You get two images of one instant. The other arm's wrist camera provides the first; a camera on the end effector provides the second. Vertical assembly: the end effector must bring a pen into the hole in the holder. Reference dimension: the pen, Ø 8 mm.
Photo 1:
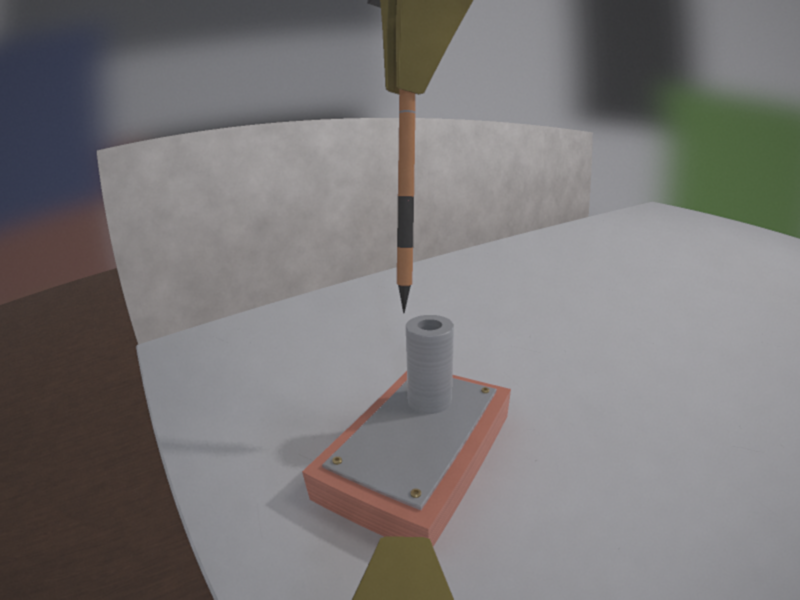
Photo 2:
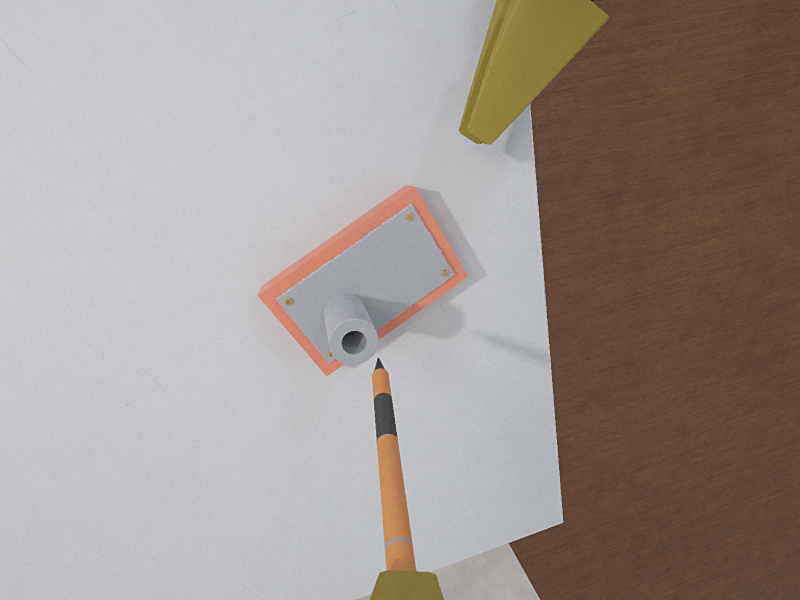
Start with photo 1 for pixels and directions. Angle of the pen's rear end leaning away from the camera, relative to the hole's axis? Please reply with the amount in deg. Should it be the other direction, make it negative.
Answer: 9

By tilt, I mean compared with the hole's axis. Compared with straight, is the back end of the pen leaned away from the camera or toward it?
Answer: Away from the camera

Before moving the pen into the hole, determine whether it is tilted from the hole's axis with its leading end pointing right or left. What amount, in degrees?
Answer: left, 3 deg

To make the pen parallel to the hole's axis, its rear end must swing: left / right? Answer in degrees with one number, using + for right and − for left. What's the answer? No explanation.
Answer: -3

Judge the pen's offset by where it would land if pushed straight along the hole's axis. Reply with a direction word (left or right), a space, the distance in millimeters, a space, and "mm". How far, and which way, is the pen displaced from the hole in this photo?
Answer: left 13.1 mm

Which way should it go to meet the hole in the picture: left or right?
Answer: Right
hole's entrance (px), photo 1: (429, 324)
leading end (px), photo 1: (403, 313)
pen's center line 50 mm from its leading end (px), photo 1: (405, 214)
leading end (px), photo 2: (378, 358)
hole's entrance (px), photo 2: (354, 342)
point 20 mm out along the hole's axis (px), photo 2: (359, 359)
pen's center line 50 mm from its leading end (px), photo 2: (385, 426)
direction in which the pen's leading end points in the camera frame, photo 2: [-0.11, -0.40, 0.91]
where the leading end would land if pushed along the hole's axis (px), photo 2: (376, 353)
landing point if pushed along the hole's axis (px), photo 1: (404, 324)
